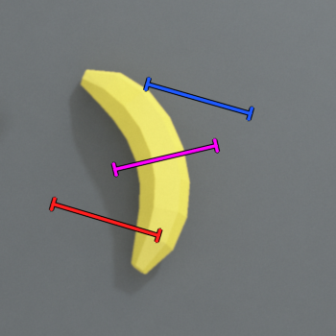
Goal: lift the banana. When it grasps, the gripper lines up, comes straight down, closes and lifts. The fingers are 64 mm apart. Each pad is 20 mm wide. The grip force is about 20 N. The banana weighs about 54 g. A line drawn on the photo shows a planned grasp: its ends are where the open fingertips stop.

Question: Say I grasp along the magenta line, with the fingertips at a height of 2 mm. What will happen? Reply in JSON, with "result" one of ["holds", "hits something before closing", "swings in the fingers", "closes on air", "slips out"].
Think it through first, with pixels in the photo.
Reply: Open fingertips: (114, 169) and (215, 145)
Way in: clear.
The fingers overlap it by 23 mm from their tips.
Width at the pads: 30 mm
Once gripped, the pads press on it head-on.
Weight: about 54 g
Center of mass: (148, 158), 7 mm horizontally from the middle of where it's gripped
The pads can hold that.
Answer: {"result": "holds"}
